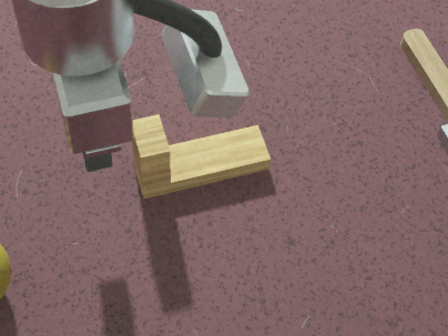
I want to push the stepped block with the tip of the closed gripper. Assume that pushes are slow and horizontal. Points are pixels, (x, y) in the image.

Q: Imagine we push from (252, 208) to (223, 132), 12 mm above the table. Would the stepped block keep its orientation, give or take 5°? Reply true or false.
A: false

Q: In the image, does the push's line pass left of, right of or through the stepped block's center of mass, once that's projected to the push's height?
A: Right of it

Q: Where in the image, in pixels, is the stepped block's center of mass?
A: (182, 158)

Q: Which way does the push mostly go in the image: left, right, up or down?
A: up
